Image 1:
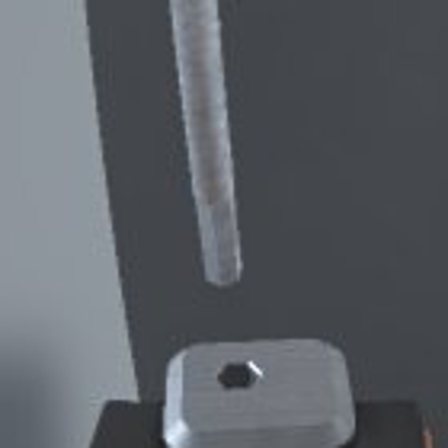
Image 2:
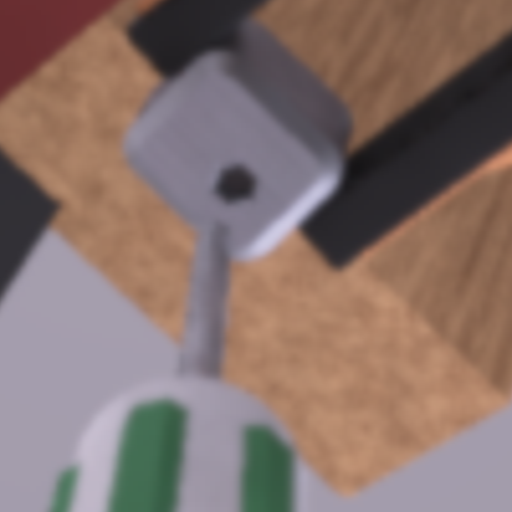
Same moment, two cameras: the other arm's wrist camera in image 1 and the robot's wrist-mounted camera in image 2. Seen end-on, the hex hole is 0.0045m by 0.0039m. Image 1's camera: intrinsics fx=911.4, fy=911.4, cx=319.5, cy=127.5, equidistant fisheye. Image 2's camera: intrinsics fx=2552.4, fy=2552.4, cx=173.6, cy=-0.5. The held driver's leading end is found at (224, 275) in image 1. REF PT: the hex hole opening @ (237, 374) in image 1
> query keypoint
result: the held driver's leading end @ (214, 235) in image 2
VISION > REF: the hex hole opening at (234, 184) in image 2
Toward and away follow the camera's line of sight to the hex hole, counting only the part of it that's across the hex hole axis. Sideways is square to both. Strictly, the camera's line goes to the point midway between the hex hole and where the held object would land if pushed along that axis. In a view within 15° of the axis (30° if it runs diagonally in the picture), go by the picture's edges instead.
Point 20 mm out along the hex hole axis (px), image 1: (227, 207)
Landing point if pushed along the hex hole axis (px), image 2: (231, 196)
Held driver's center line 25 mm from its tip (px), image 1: (197, 42)
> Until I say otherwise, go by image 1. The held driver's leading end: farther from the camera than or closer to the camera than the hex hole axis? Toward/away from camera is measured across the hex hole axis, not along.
Farther
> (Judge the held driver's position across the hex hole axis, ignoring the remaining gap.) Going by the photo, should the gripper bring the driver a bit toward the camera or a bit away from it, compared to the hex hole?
A bit toward the camera, 1.2 mm.
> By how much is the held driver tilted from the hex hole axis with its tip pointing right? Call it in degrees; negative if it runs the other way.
2.3
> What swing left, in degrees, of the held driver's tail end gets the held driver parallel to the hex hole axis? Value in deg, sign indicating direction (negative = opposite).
-2.3
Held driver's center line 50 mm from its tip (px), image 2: (196, 412)
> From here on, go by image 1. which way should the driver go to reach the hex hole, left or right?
right
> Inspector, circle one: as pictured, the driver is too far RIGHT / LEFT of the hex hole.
Left
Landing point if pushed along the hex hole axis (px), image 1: (230, 367)
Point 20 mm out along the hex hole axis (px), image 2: (205, 251)
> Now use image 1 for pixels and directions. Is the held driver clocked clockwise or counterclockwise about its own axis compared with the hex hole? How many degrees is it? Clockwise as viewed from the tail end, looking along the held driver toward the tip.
Hard to tell from this view: probably between 14.0 degrees counterclockwise and 46.0 degrees counterclockwise. I'd look again from closer, or from another side.
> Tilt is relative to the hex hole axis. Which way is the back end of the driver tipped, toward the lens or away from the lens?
Toward the lens
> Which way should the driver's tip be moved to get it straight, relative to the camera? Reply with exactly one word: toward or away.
toward
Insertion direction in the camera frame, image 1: [0.00, 0.90, 0.44]
